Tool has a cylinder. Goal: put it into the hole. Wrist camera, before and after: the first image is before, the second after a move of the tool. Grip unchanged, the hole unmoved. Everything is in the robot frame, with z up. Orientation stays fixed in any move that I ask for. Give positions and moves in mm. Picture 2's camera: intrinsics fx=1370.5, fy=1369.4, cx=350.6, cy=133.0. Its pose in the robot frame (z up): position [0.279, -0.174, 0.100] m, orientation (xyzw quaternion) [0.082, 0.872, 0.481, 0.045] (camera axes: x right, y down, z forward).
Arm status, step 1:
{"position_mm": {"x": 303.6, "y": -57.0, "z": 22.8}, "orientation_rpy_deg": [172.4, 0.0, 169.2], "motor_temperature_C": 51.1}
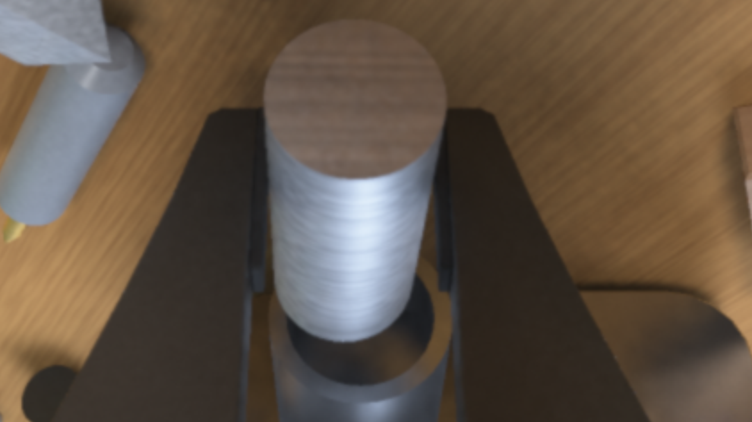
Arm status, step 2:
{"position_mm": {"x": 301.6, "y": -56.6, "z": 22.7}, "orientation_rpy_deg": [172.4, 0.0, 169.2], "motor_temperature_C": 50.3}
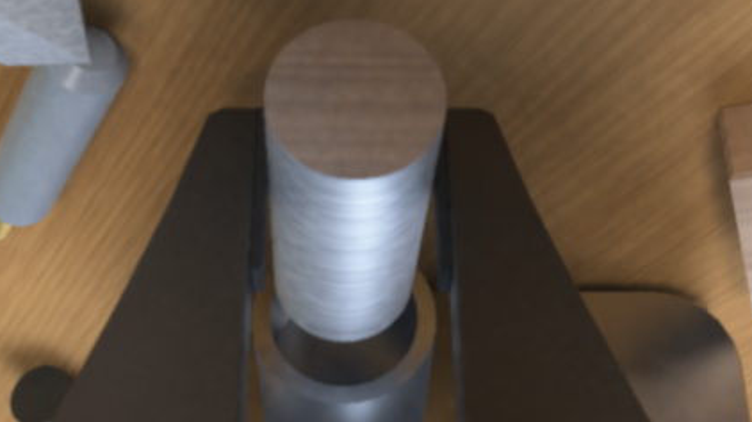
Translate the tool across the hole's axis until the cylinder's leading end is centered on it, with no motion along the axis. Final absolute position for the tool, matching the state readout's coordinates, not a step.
{"x": 301.5, "y": -56.6, "z": 24.9}
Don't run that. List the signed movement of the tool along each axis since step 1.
{"x": -2.0, "y": 0.4, "z": -0.1}
